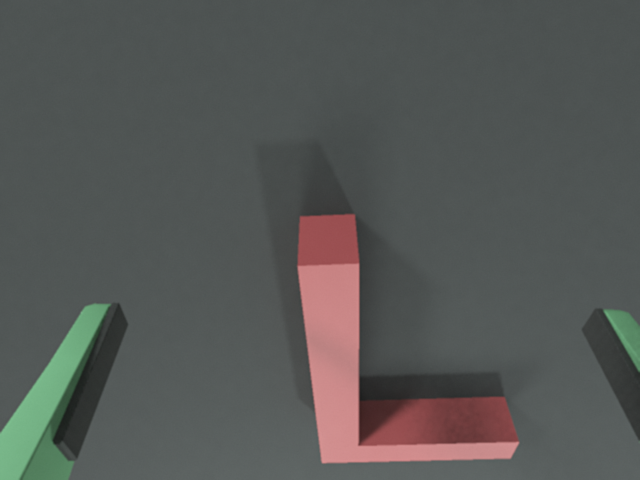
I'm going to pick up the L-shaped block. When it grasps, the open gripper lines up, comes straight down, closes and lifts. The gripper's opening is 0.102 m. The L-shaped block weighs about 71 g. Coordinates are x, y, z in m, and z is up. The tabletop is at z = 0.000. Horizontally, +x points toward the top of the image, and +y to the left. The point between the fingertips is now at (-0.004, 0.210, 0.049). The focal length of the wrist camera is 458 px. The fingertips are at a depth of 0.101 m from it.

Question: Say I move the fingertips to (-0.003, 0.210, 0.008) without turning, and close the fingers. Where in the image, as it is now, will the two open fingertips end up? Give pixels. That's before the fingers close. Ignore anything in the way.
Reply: (171, 196) and (526, 201)

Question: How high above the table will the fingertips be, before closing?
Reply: 0.008 m

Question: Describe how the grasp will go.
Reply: The fingers miss it, and close on air.
